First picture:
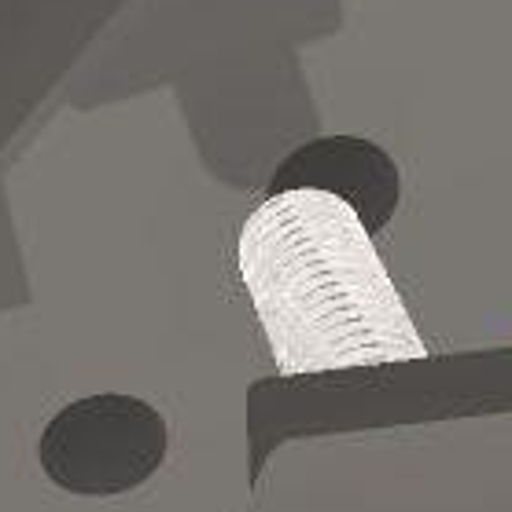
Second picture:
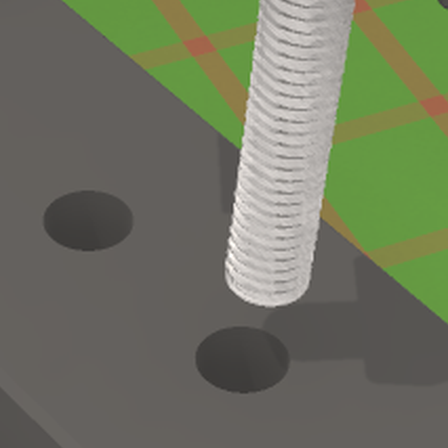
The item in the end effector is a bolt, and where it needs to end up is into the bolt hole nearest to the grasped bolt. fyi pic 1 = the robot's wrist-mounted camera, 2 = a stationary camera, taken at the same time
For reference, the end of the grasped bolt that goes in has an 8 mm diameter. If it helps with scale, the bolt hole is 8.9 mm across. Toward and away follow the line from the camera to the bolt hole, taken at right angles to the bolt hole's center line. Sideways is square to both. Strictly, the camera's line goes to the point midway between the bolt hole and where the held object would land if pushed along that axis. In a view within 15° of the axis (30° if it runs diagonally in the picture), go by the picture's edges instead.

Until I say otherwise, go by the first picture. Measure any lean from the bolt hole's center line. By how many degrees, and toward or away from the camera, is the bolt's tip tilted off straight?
3.7 degrees, away from the camera.
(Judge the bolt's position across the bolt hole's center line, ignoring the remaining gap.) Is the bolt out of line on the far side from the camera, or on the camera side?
On the camera side, 3 mm.
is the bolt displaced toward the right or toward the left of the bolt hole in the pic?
toward the left
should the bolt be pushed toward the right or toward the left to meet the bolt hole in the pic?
toward the right
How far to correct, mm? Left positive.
-3 mm
